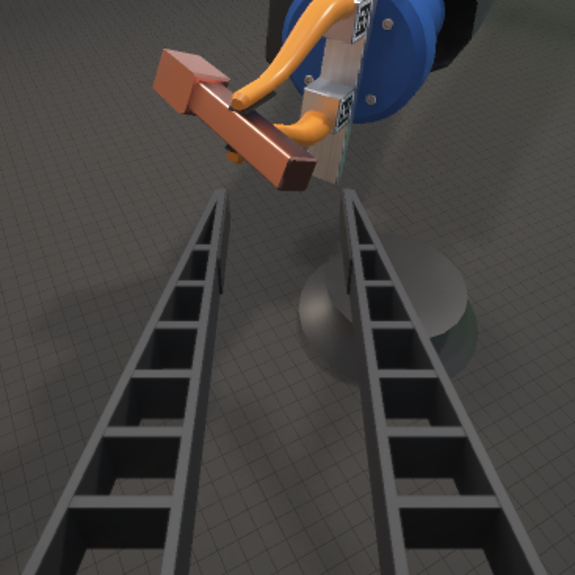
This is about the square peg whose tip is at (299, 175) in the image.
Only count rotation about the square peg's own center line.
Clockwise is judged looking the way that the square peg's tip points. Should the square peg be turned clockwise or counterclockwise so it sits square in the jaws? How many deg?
Clockwise, 15°
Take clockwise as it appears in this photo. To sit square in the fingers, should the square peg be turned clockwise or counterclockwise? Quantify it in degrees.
Counterclockwise, 15°
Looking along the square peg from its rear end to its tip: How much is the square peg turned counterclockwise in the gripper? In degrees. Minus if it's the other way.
15
